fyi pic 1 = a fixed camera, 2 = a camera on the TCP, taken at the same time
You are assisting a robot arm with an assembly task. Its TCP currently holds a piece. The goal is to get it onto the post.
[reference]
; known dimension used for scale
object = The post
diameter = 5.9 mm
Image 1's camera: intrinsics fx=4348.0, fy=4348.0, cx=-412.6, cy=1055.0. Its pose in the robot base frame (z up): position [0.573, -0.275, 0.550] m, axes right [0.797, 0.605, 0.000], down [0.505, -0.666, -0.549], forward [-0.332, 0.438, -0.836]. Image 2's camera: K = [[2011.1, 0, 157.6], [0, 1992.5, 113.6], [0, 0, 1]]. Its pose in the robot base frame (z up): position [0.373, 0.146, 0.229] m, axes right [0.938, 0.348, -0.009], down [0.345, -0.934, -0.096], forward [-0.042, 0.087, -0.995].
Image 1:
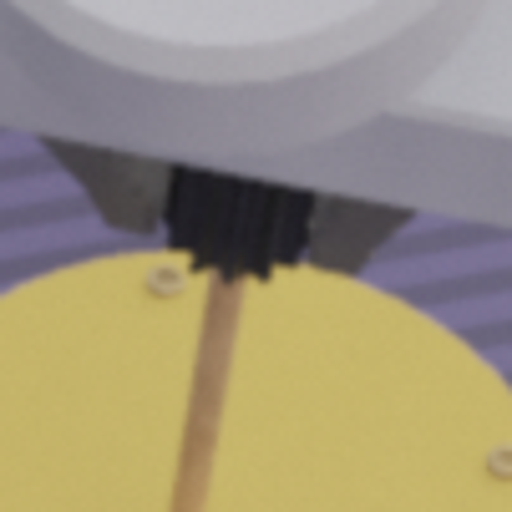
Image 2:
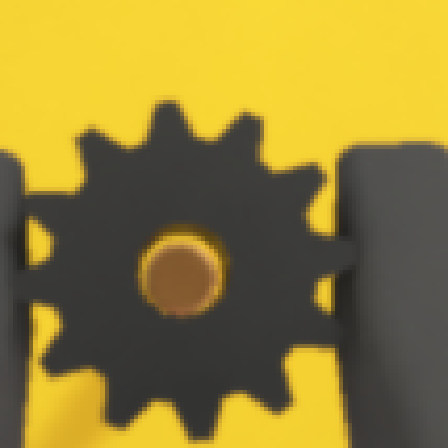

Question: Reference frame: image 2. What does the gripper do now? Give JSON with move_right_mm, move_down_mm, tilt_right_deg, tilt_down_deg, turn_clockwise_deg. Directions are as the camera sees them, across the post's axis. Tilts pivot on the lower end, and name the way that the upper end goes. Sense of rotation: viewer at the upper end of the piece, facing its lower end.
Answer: {"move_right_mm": 0.0, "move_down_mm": 0.1, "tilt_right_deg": 0, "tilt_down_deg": 0, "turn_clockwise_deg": 0}
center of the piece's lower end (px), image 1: (236, 232)
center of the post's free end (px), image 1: (230, 266)
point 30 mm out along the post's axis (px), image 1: (255, 121)
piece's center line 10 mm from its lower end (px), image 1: (245, 184)
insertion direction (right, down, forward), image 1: [0.00, 0.55, 0.84]
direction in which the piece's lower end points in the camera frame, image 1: [-0.01, 0.55, 0.84]
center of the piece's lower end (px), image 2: (181, 275)
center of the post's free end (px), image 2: (180, 277)
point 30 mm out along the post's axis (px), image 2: (182, 271)
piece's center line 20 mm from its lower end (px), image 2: (183, 270)
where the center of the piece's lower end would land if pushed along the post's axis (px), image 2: (180, 276)
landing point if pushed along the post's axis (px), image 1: (230, 266)
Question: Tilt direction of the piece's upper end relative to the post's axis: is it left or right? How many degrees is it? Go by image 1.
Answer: right, 0.3°
